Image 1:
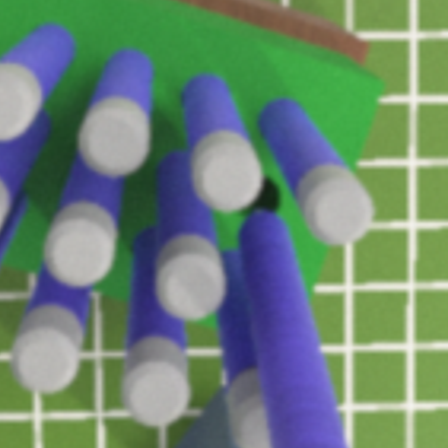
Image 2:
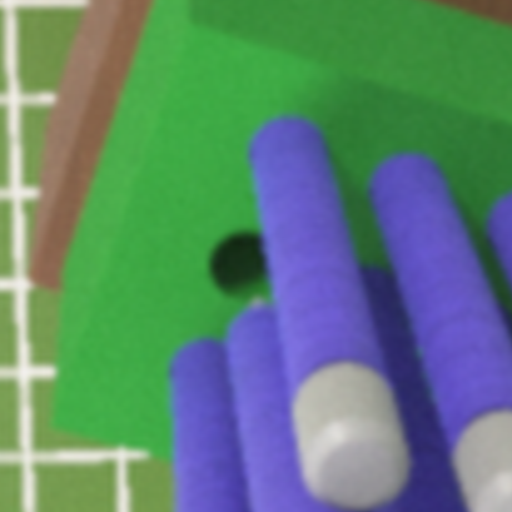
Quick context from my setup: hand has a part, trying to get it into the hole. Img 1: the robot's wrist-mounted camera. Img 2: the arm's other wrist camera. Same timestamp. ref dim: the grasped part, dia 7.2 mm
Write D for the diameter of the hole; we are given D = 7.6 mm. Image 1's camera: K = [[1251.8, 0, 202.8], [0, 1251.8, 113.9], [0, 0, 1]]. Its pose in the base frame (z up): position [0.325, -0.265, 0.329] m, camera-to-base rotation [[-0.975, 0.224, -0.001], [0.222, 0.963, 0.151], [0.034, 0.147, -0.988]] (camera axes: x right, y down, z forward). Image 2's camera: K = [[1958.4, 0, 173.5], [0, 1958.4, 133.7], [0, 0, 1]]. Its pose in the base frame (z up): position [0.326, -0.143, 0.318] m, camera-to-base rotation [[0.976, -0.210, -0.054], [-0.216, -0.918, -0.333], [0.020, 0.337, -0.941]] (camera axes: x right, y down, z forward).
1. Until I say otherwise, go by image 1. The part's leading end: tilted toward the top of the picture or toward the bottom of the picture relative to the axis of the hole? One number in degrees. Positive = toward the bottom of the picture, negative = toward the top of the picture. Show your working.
Leading end at (257, 210)
50 mm back along its center line: (289, 354)
If it were straight, that would be at (292, 312)
The difference has a component of 42.9 px toward the bottom of the picture
At about 8.8 px/mm, that's 42.9 / 8.8 = 4.9 mm
Its tail end leans asin(4.9 / 50) = 6° that way, so its leading end points toward the top of the picture
Answer: -6
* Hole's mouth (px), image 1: (257, 198)
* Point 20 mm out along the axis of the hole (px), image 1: (268, 228)
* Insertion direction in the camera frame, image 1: [-0.03, -0.15, 0.99]
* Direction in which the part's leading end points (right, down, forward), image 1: [-0.03, -0.24, 0.97]
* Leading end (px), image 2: (258, 301)
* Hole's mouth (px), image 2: (246, 265)
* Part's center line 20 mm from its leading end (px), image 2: (274, 377)
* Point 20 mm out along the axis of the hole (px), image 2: (258, 354)
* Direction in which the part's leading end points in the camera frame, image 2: [-0.03, -0.24, 0.97]
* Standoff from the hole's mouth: 8.5 mm
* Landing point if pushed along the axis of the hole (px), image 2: (253, 265)
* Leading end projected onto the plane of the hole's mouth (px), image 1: (253, 198)
